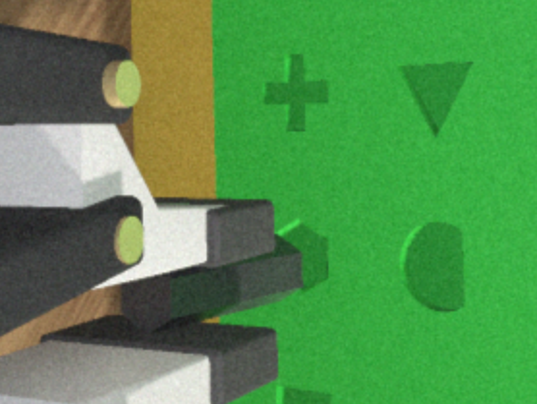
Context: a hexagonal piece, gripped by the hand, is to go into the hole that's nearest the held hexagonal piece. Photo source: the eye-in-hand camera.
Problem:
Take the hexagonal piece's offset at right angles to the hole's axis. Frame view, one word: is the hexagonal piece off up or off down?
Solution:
down
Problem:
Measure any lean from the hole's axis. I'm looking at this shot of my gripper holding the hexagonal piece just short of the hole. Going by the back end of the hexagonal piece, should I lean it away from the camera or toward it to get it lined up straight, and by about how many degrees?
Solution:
Toward the camera, 1.8°
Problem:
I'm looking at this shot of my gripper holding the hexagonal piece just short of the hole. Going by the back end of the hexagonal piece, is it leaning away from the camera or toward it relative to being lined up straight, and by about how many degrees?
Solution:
Away from the camera, 1.8°
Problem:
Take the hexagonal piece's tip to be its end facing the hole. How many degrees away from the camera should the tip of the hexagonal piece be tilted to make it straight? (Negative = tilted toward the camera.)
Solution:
1.8°
